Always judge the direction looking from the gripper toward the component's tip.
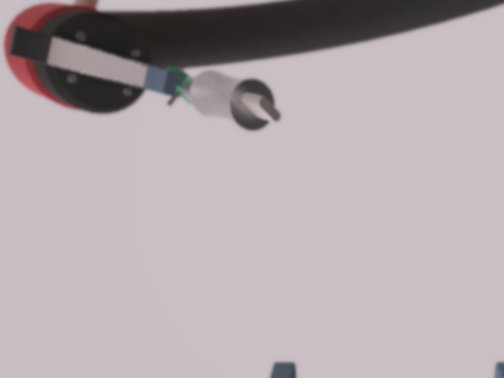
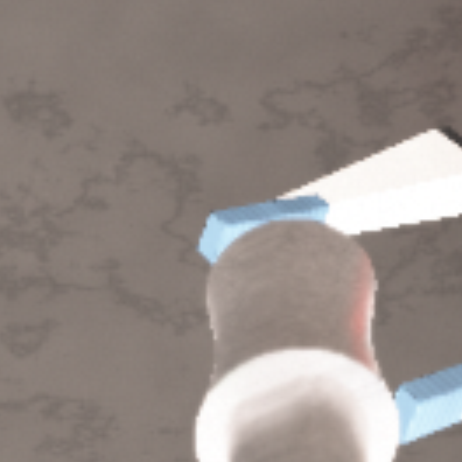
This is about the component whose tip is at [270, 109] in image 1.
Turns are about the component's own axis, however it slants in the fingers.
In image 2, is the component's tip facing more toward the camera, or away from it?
away
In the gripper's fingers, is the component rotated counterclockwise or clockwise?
counterclockwise
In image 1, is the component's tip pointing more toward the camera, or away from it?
toward
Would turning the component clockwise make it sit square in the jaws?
yes
